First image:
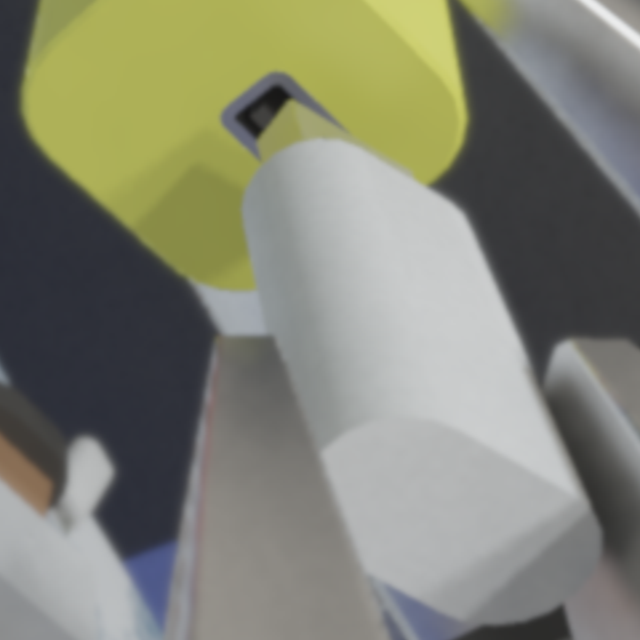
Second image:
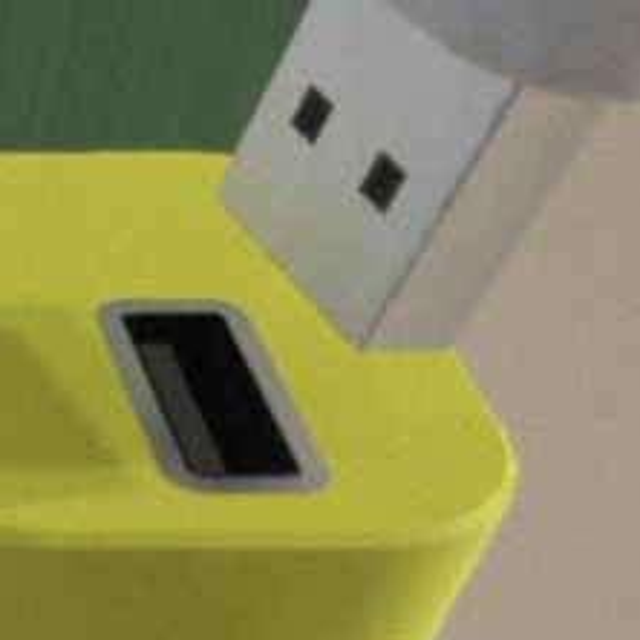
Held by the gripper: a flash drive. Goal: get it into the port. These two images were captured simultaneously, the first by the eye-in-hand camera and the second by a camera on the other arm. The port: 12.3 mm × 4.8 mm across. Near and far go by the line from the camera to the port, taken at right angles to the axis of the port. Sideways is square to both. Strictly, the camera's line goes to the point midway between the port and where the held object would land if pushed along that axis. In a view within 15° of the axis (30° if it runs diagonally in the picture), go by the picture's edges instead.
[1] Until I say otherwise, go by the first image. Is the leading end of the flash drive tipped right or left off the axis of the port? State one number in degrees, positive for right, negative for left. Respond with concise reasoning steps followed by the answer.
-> Leading end at x=333, y=156
30 mm back along its center line: x=395, y=352
If it were straight, that would be at x=349, y=391
The difference has a component of 48.0 px right
At about 15.91 px/mm, that's 48.0 / 15.91 = 3.0 mm
Its rear end leans asin(3.0 / 30) = 6° that way, so its leading end points left
Answer: -6
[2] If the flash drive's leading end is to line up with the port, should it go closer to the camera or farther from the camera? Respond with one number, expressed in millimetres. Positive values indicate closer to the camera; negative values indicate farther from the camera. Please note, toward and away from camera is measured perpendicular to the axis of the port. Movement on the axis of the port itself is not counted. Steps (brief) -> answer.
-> The first image: leading end at x=333, y=156, port at x=303, y=146
The second image: leading end at x=324, y=272, port at x=206, y=391
Let g be the gap along the axis, d the offset away from the first image's camera, and s the offset to the right in the first image
s ≈ 2.3 mm
In the first image it looks 1.0 mm out along the axis: 0.51 g + 0.86 d - 0.01 s = 1.0
In the second image it looks 5.8 mm out along the axis: 0.84 g - 0.54 d - 0.1 s = 5.8
Solving: g = 5.8 mm, d = -2.2 mm
Answer: -2.2
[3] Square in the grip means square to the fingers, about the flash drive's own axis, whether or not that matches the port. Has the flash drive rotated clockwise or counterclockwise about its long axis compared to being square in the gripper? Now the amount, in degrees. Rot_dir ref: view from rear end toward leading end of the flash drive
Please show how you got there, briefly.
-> Across its leading end, its midline runs from x=315, y=178 to x=352, y=134
Square in the fingers, that would run from x=329, y=182 to x=338, y=130
So it's rolled about 30° clockwise
Answer: clockwise, 30 degrees
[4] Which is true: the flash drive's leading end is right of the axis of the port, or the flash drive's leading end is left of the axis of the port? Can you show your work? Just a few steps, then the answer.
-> Leading end at x=333, y=156, port at x=303, y=146
Gap along the axis ≈ 5.8 mm
Pushed straight in, it lands at x=331, y=120
Its miss has a component of 29.4 px right
Scale that way ≈ 12.59 px/mm
Offset = 29.4 / 12.59 = 2.3 mm
Answer: right
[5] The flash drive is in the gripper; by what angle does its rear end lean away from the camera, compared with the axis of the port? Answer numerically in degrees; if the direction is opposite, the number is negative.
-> -5
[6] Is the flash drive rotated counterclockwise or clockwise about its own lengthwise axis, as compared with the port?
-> counterclockwise
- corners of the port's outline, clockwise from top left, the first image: x=231, y=116, x=277, y=80, x=374, y=175, x=328, y=208
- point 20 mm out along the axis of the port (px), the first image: x=308, y=284
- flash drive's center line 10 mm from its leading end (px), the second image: x=454, y=44
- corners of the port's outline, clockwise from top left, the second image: x=117, y=313, x=222, y=312, x=305, y=478, x=188, y=478
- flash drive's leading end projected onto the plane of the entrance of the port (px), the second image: x=277, y=385
